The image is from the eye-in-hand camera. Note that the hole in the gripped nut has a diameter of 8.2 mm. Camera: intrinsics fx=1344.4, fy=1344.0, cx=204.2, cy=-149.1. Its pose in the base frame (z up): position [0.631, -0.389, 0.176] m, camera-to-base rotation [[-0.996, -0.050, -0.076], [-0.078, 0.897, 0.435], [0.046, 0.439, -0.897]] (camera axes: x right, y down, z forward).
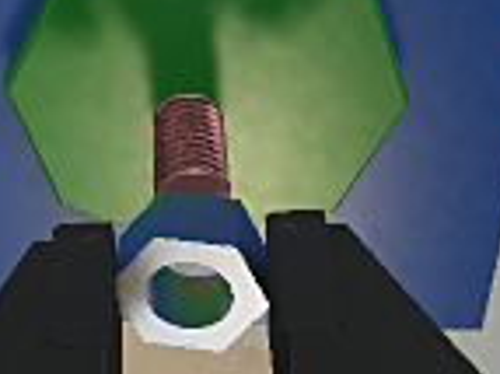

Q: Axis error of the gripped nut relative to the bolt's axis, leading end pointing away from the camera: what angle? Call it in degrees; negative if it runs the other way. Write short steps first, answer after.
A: Leading end at [195, 244]
10 mm back along its center line: [186, 321]
If it were straight, that would be at [199, 322]
The difference has a component of 0.6 px towards the camera
At about 8.28 px/mm, that's 0.6 / 8.28 = 0.1 mm
Its back end leans asin(0.1 / 10) = 1° that way, so its leading end points away from the camera
So: +1

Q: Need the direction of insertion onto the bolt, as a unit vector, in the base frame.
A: [0.00, 0.00, -1.00]

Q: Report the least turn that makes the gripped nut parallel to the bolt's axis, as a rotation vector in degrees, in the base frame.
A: [0, -7, 0]
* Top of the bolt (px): [192, 201]
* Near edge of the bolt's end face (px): [191, 171]
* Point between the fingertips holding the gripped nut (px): [192, 274]
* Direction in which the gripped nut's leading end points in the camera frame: [0.08, -0.44, 0.90]
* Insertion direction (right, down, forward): [-0.05, -0.44, 0.90]
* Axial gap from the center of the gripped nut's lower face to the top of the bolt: 6.2 mm
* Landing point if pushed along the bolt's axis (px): [192, 200]
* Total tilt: 7 degrees
